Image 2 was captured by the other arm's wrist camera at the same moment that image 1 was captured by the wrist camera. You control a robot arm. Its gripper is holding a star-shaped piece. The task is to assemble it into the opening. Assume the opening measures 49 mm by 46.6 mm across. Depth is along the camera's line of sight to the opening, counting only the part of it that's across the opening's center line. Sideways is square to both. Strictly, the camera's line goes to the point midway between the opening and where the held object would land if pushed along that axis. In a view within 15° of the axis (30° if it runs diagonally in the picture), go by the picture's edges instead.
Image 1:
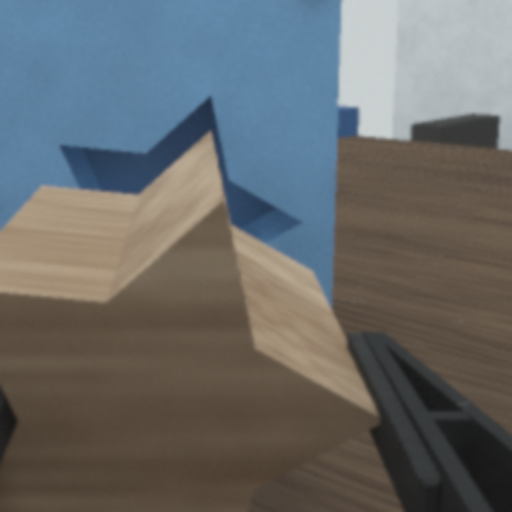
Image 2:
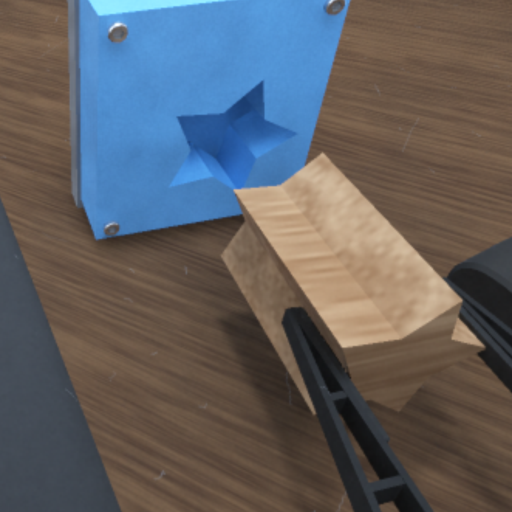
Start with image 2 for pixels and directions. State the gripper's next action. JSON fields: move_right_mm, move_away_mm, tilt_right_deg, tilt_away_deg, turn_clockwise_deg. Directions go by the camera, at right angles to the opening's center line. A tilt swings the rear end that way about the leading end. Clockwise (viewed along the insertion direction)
{"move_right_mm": -0.5, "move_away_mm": 0.4, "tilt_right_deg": 0, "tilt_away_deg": 0, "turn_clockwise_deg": 0}
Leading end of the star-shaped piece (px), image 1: [164, 271]
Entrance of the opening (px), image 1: [169, 222]
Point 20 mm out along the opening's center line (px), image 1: [166, 248]
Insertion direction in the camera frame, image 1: [0.00, -0.21, 0.98]
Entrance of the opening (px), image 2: [229, 144]
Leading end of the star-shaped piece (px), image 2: [284, 213]
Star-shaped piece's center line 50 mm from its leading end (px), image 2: [393, 357]
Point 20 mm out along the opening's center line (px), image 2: [256, 180]
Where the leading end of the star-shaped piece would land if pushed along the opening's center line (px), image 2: [230, 142]
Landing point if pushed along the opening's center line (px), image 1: [170, 219]

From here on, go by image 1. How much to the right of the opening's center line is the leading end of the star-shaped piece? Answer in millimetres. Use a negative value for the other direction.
0.2

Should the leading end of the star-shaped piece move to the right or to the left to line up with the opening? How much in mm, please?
Left, 0.2 mm
